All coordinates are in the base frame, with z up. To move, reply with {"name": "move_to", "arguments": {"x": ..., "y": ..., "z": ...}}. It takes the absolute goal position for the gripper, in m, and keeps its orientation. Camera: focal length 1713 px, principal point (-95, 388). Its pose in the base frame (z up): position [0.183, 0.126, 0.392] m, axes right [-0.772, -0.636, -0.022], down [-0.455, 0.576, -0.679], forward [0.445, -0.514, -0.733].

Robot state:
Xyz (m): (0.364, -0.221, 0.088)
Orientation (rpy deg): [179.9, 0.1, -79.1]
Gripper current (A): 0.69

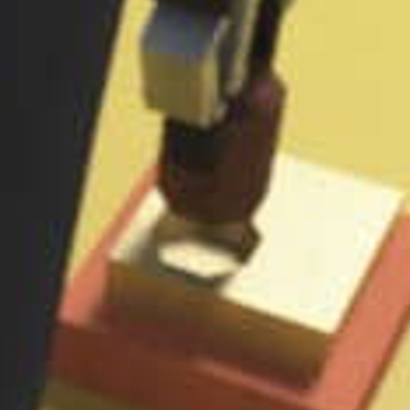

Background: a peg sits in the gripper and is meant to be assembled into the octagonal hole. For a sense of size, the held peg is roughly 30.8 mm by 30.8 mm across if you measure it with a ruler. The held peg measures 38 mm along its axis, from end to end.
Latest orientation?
[179.9, 0.1, -79.1]

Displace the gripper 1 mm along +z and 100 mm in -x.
{"name": "move_to", "arguments": {"x": 0.264, "y": -0.221, "z": 0.089}}
